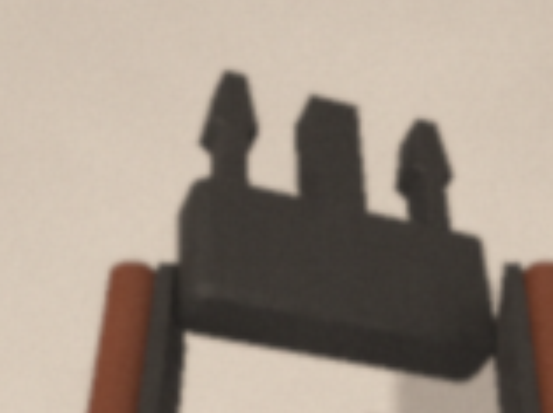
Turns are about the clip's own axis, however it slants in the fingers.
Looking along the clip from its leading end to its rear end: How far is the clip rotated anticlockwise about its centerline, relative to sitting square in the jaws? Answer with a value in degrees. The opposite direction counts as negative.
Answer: +22

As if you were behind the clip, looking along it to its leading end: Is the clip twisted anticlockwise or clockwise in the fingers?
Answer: Clockwise

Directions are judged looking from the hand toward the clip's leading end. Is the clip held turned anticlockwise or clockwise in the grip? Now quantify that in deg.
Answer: Clockwise, 22 degrees
